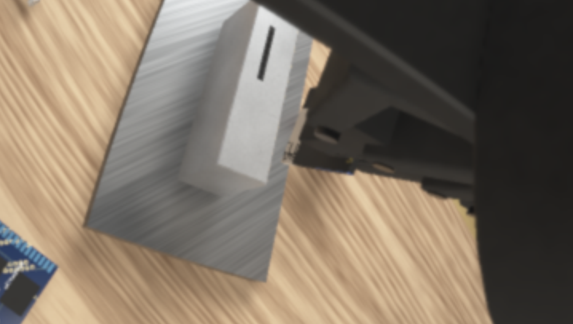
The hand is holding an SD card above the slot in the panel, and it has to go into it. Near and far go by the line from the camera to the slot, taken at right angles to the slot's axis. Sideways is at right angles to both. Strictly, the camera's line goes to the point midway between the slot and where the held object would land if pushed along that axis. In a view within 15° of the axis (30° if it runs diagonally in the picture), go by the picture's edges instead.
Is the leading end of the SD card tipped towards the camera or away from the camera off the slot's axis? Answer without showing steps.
Away

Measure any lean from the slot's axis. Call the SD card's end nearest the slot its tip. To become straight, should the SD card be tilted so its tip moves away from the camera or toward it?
It should be tilted so its tip moves toward the camera.

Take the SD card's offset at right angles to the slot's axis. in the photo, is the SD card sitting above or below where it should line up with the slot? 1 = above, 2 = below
2

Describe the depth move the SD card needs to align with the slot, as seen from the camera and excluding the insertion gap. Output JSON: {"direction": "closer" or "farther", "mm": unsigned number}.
{"direction": "farther", "mm": 30.2}

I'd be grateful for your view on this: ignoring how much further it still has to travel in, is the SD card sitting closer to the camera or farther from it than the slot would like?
closer

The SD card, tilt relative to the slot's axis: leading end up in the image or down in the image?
Up

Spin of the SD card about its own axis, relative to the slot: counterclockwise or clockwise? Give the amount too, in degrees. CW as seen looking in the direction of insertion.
Clockwise, 1.7 deg
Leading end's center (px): [297, 125]
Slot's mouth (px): [266, 52]
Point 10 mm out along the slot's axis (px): [281, 42]
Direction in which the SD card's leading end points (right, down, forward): [-0.51, 0.00, 0.86]
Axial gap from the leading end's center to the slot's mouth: 31.8 mm
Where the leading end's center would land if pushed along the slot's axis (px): [242, 147]
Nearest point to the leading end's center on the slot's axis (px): [319, 18]
